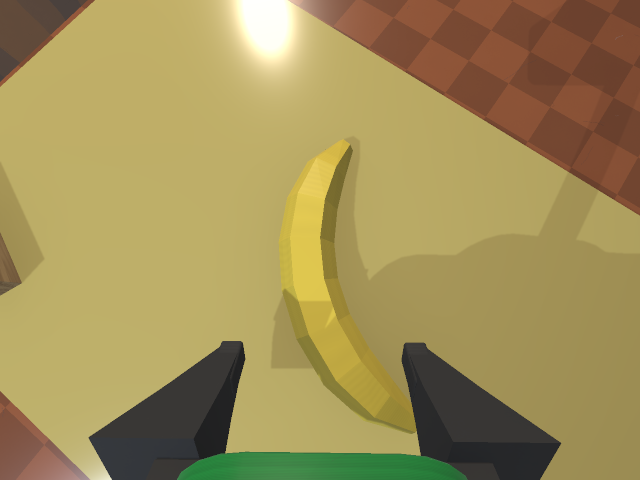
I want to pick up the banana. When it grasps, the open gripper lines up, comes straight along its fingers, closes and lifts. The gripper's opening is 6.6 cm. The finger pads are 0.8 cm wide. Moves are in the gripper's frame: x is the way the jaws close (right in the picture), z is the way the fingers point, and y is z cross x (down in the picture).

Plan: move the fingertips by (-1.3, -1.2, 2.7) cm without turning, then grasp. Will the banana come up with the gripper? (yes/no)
yes

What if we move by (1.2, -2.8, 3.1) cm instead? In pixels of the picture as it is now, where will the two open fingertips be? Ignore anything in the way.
(277, 256) and (419, 256)

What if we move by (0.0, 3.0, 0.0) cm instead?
(251, 397) and (394, 398)
